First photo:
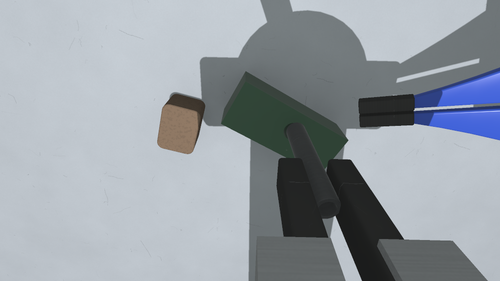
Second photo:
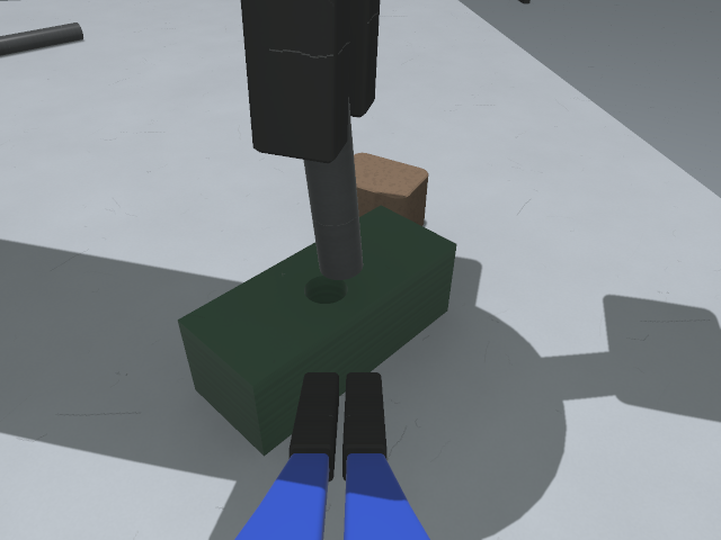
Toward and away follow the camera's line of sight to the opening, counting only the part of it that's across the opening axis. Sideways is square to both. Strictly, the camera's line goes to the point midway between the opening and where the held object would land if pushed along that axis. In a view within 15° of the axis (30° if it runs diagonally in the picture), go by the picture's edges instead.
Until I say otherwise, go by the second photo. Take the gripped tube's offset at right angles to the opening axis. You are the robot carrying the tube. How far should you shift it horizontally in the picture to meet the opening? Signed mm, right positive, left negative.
-4.3 mm

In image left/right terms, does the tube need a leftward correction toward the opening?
Yes

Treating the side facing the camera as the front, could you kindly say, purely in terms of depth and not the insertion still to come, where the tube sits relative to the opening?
In front of it

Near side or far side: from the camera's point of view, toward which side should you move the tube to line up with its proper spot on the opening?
Far side

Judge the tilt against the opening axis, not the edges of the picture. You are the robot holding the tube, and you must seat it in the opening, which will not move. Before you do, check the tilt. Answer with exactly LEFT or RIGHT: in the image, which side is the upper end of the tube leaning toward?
LEFT

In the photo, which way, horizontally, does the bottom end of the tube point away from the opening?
Right

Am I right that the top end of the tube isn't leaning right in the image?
Yes
